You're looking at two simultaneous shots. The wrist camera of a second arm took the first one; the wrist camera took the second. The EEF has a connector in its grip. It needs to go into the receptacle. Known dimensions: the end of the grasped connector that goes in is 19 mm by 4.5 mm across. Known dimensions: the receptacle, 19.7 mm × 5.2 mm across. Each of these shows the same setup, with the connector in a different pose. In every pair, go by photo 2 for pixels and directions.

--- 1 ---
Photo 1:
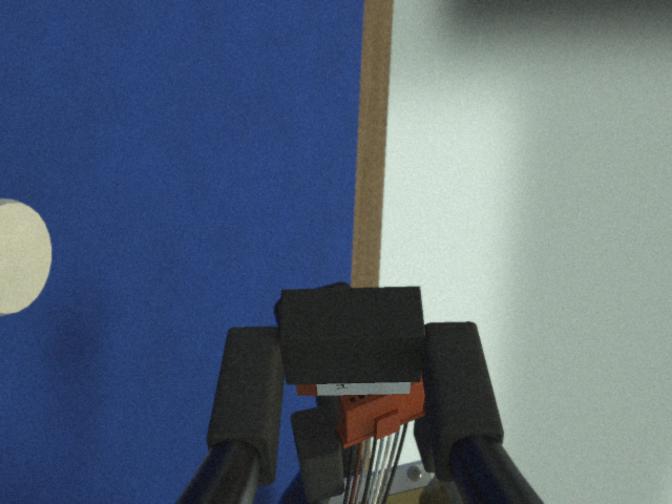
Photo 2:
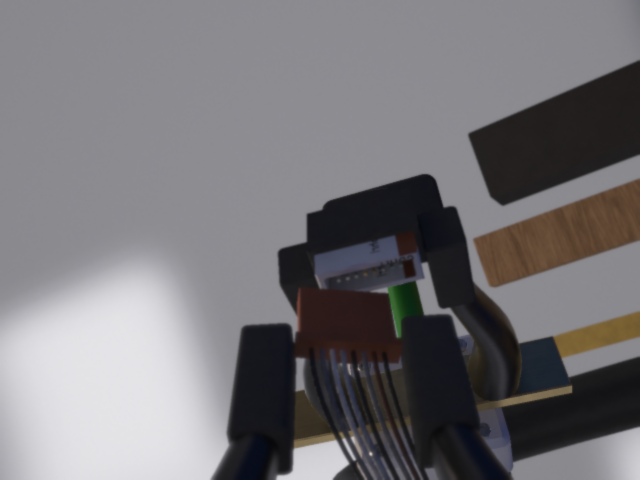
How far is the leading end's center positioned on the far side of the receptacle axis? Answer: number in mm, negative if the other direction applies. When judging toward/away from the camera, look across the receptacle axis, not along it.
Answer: 1
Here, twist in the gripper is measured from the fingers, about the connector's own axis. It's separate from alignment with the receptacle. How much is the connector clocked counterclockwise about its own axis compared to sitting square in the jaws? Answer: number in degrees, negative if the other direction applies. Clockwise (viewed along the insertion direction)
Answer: -9.9
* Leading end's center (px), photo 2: (343, 297)
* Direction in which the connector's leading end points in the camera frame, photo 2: [-0.03, -0.57, 0.82]

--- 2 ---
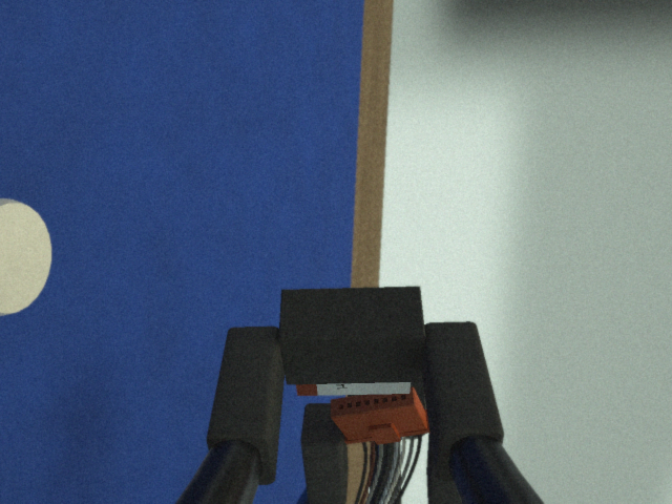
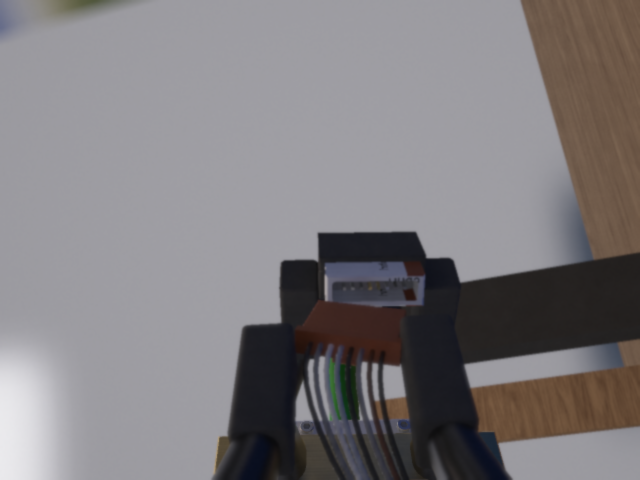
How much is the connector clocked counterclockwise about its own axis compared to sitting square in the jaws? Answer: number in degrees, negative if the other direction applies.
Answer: -5.0
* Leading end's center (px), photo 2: (361, 314)
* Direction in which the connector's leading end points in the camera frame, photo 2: [0.24, -0.30, 0.93]
